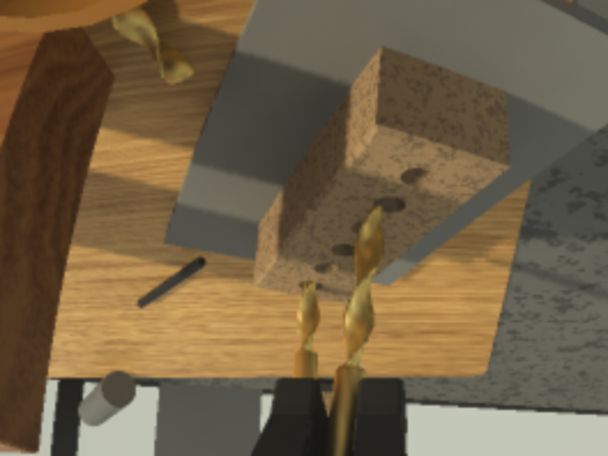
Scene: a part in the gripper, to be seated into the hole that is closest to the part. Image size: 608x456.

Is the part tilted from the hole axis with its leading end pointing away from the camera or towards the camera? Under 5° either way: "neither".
neither
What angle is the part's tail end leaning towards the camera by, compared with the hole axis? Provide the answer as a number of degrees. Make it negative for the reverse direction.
-1
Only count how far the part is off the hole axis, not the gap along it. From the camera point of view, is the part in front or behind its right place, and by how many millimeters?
Behind, 3 mm
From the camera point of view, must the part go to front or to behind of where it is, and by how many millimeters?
To front, 3 mm
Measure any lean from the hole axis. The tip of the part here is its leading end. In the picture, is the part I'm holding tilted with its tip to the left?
No
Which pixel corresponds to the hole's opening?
[389, 205]
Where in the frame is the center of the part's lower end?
[375, 211]
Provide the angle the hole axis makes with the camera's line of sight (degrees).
61
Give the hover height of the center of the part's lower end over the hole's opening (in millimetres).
0
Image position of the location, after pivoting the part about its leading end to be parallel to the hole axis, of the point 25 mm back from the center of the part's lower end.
[371, 305]
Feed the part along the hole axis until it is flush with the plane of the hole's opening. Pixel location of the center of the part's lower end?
[375, 210]
